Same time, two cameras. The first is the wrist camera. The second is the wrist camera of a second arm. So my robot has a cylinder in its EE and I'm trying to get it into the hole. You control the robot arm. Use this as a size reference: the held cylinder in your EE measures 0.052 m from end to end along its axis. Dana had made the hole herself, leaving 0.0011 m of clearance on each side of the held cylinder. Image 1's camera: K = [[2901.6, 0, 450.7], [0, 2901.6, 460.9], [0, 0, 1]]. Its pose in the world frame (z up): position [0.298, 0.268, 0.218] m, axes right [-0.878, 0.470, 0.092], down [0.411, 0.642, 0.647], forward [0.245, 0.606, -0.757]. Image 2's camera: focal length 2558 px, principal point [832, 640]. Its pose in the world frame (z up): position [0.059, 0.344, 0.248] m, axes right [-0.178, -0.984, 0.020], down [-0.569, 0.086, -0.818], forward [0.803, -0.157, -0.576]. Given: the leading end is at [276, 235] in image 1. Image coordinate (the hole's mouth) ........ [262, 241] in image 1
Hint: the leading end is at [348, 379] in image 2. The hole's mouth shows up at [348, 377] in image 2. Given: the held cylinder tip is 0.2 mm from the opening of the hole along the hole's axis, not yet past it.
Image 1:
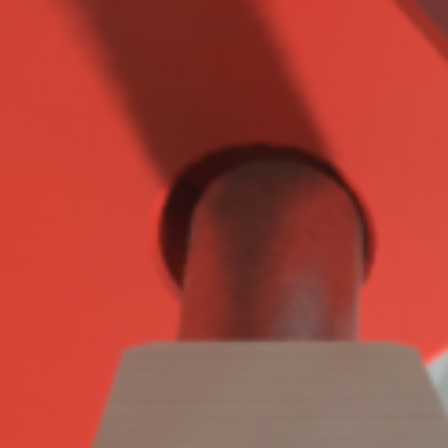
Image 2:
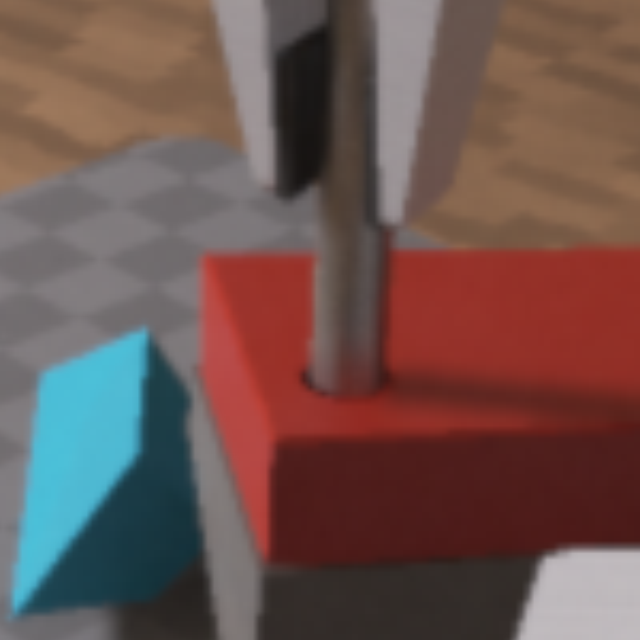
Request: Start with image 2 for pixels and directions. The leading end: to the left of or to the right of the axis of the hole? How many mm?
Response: right, 0.1 mm
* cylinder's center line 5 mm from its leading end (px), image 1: [272, 283]
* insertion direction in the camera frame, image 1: [-0.01, -0.56, 0.83]
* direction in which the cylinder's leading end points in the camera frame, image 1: [-0.01, -0.57, 0.82]
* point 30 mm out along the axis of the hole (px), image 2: [360, 148]
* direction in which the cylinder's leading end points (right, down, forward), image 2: [-0.15, 0.84, 0.53]
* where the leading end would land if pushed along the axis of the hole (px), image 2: [348, 380]
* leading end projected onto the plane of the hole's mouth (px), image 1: [277, 233]
